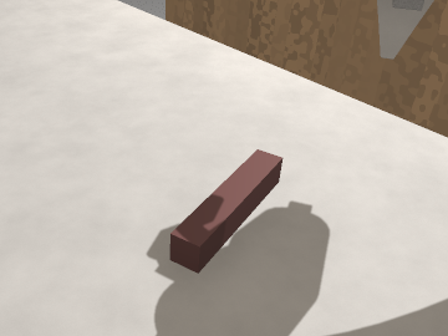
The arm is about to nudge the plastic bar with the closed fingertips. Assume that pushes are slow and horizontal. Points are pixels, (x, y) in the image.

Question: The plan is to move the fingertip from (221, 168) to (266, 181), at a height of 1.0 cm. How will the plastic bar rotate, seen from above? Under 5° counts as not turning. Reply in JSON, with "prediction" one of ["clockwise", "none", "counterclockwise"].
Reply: {"prediction": "clockwise"}
